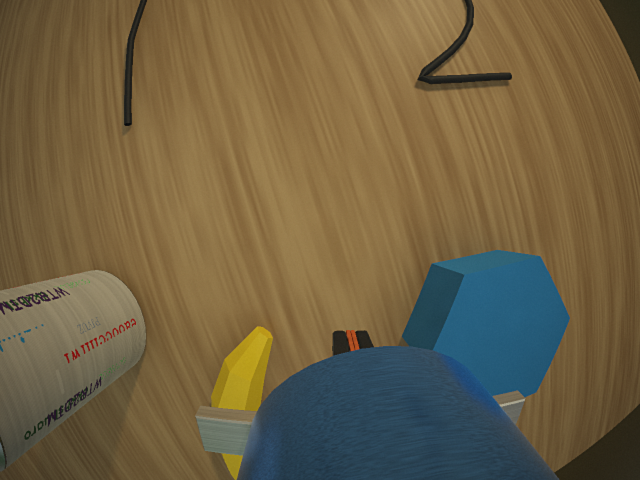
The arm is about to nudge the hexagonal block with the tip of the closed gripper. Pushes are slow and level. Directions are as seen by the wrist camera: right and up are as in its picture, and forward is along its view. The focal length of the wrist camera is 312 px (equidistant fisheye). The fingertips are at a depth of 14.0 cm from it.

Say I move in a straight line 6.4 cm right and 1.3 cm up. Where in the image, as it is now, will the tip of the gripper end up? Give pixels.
(475, 307)

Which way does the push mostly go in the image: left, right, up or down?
right

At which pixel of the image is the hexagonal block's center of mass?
(487, 329)

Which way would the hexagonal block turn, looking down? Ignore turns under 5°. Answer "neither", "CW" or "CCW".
CW
